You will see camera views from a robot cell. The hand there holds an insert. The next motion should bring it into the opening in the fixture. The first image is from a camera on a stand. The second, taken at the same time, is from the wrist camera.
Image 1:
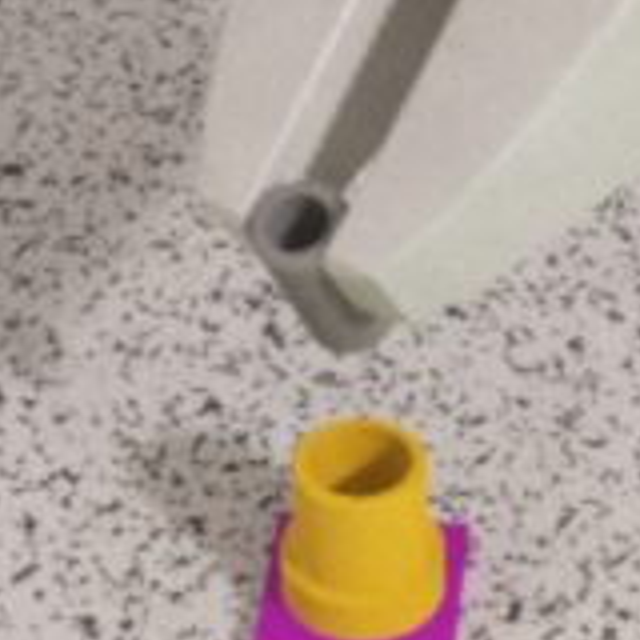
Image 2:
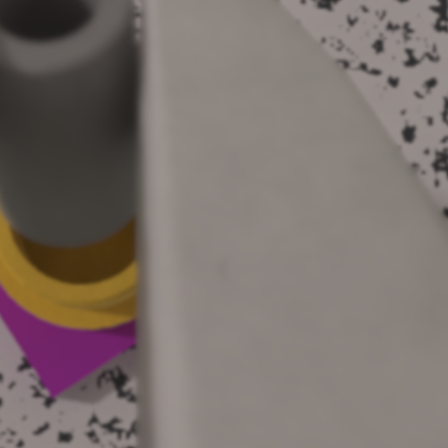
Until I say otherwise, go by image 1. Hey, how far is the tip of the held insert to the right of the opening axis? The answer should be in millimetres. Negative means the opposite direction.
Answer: -0.2
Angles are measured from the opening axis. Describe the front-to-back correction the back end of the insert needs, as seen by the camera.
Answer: Leaning away from the camera
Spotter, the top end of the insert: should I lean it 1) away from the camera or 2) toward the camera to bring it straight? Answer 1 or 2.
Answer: 1
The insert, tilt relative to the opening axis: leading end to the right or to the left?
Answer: right
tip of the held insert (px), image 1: (352, 310)
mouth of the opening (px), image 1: (359, 460)
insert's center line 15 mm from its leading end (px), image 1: (317, 255)
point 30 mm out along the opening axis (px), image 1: (353, 280)
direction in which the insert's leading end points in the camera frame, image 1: [0.27, 0.43, 0.86]
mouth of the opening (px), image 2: (81, 211)
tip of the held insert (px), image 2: (70, 180)
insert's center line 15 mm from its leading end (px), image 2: (54, 68)
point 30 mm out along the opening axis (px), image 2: (67, 179)
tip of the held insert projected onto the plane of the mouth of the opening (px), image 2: (81, 207)
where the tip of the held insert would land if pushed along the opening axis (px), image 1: (357, 461)
